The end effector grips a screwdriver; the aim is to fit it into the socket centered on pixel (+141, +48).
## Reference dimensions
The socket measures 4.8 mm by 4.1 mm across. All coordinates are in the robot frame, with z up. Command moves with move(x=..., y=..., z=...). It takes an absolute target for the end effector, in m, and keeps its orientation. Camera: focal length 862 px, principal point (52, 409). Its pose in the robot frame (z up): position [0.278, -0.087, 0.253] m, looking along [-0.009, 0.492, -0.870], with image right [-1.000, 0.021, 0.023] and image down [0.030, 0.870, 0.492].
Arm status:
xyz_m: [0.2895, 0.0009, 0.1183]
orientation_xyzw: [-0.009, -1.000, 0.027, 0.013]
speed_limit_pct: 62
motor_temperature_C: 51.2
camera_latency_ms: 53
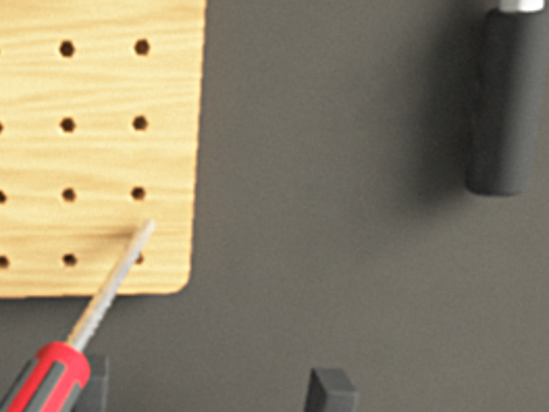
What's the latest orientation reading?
[-0.009, -1.000, 0.027, 0.013]
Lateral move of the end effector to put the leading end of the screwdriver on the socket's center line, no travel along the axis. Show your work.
Now at [0.2895, 0.0009, 0.1183]
Move by [0.0033, -0.0473, 0.0000]
x: 0.2895 + 0.0033 = 0.2928
y: 0.0009 - 0.0473 = -0.0464
z: 0.1183 + 0.0000 = 0.1183
So: move(x=0.2928, y=-0.0464, z=0.1183)
